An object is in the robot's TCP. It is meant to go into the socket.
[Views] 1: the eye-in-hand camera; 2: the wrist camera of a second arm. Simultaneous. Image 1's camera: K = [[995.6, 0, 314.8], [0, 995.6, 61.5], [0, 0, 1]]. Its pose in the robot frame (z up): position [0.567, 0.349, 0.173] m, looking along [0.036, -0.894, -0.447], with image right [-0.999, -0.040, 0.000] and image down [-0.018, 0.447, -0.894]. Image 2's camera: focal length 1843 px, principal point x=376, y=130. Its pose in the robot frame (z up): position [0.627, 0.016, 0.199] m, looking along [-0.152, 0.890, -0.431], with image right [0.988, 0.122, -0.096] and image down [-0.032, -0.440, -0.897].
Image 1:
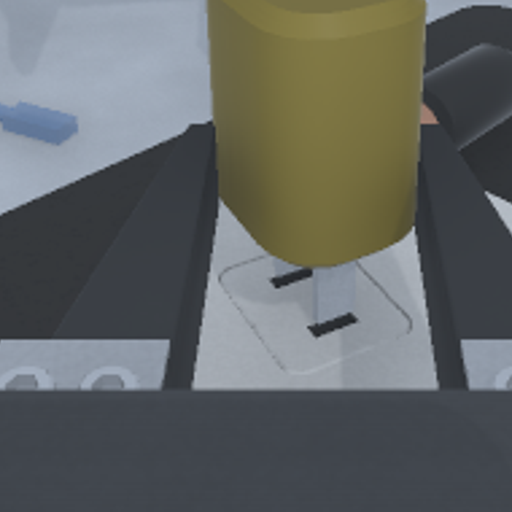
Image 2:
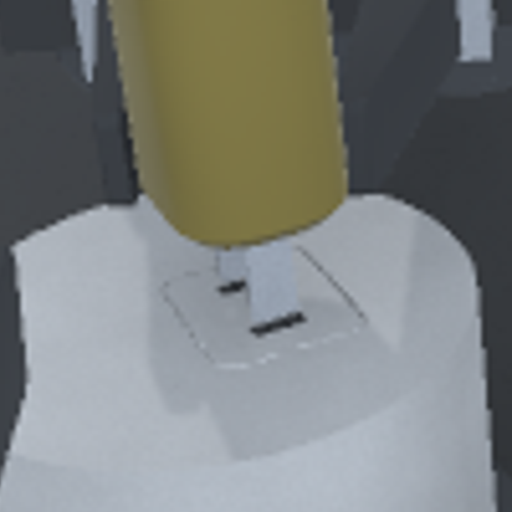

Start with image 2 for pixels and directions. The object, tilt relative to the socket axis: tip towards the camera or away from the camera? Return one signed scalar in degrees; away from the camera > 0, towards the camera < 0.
0

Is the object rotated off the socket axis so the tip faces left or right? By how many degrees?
0°

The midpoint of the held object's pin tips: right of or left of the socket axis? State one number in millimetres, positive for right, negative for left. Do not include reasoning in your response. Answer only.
-0.2

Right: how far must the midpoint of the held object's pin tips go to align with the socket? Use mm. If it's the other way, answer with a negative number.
+0.2

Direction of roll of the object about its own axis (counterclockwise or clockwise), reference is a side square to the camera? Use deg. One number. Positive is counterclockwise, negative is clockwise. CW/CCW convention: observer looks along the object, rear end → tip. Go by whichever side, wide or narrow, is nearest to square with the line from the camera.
+17

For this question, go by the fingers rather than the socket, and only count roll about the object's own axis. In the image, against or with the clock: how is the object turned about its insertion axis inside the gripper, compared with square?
against the clock

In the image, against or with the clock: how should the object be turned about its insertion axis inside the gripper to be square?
with the clock
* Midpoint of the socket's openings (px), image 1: x=312, y=299
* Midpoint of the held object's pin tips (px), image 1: x=313, y=292
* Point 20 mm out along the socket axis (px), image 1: x=312, y=191
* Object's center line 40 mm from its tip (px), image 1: x=313, y=59
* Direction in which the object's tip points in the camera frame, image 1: [0.00, 0.90, 0.44]
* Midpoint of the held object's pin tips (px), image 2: x=258, y=295
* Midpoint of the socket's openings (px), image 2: x=261, y=303
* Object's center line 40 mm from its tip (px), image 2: x=219, y=25
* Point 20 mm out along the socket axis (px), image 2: x=242, y=174
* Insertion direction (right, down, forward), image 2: [0.10, 0.90, 0.43]
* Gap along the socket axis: 1.4 mm
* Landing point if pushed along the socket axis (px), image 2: x=260, y=304
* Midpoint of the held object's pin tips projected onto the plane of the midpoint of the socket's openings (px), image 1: x=313, y=299
